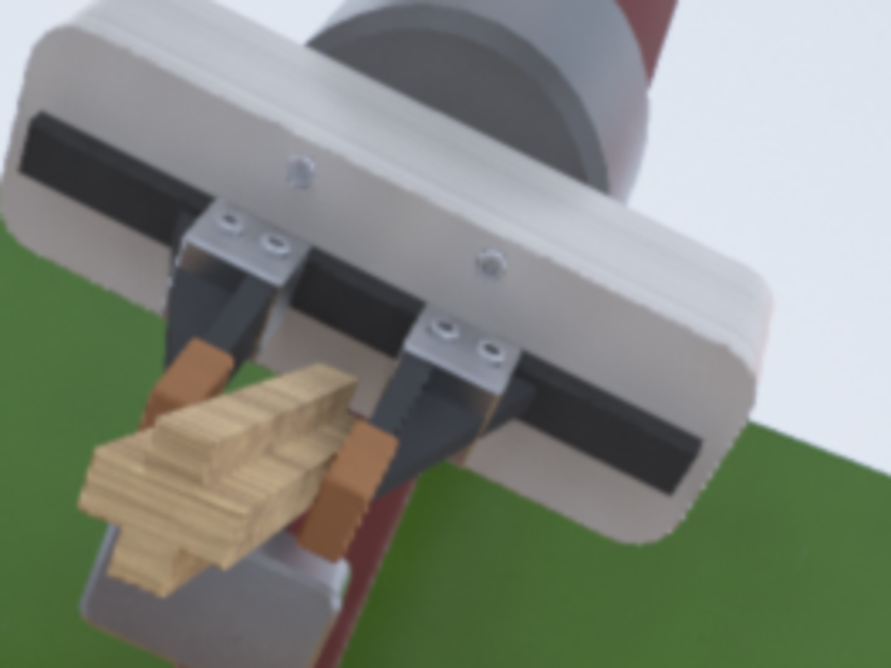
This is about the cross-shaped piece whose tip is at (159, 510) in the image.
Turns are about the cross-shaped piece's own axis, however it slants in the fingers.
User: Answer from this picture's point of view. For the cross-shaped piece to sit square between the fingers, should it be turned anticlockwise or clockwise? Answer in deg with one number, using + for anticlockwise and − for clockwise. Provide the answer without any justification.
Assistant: -5
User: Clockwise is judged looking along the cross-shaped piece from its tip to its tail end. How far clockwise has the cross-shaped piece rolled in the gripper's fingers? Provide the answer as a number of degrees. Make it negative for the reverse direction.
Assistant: -5
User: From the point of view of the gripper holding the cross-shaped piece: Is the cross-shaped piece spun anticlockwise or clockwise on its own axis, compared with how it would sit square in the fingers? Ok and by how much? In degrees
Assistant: Clockwise, 5 deg
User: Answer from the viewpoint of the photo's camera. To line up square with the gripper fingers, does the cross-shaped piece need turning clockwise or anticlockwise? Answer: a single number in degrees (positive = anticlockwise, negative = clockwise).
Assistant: -5
